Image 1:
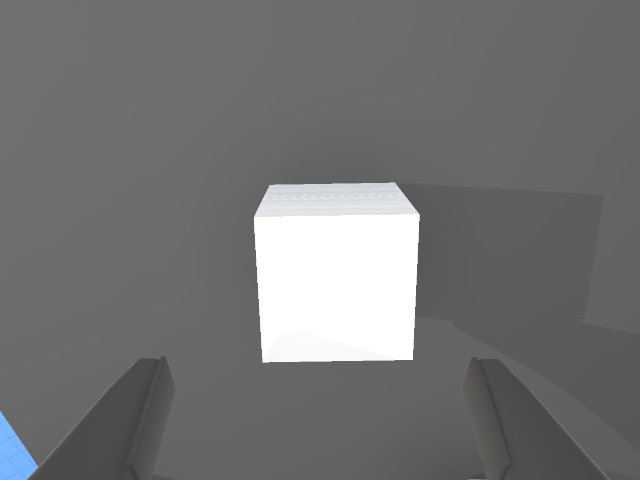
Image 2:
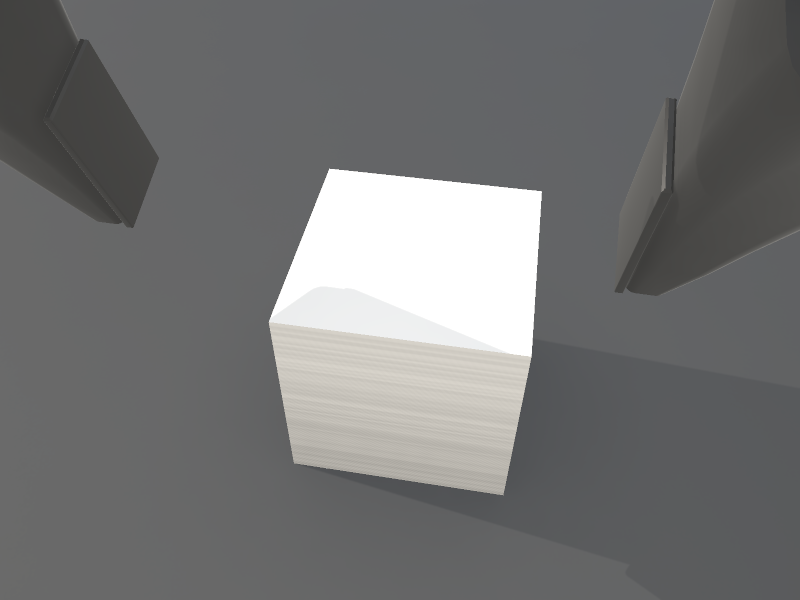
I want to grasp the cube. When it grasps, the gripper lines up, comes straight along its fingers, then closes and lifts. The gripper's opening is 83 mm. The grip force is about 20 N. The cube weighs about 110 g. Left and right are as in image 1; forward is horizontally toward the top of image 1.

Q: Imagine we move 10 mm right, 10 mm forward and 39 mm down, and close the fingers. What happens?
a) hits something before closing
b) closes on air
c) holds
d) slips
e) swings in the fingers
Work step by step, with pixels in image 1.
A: Open fingertips: (228, 285) and (465, 286)
Their height above the table: 30 mm
Way in: clear.
The fingers overlap it by 22 mm from their tips.
Width at the pads: 48 mm
Once gripped, the pads press on it head-on.
Weight: about 110 g
Center of mass: (334, 264)
The pads can hold that.
Answer: c
